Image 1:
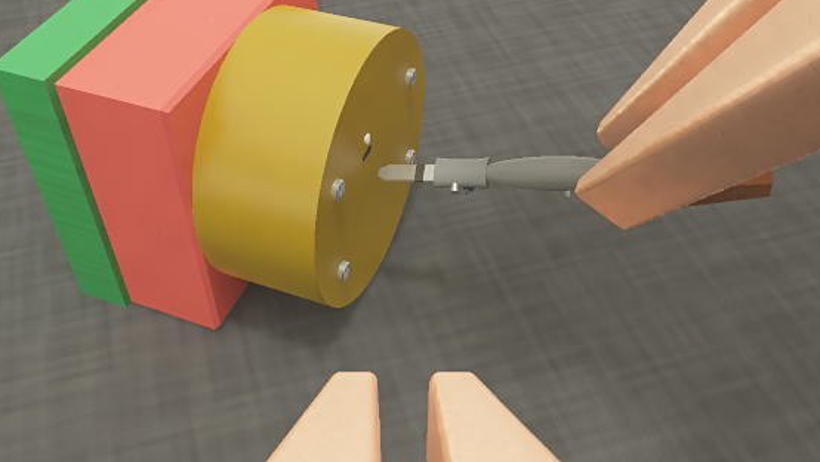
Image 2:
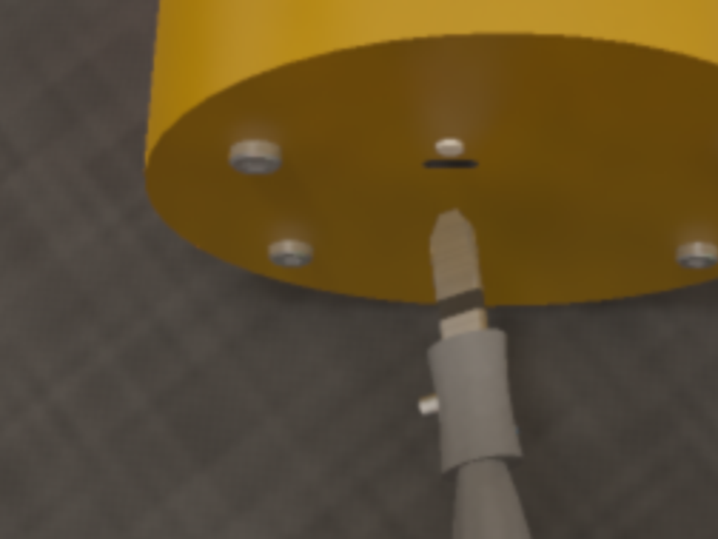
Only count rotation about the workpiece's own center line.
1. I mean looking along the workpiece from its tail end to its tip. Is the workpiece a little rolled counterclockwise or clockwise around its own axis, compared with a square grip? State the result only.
Counterclockwise
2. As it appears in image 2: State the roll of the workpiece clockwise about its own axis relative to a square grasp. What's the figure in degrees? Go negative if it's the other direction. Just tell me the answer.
-25
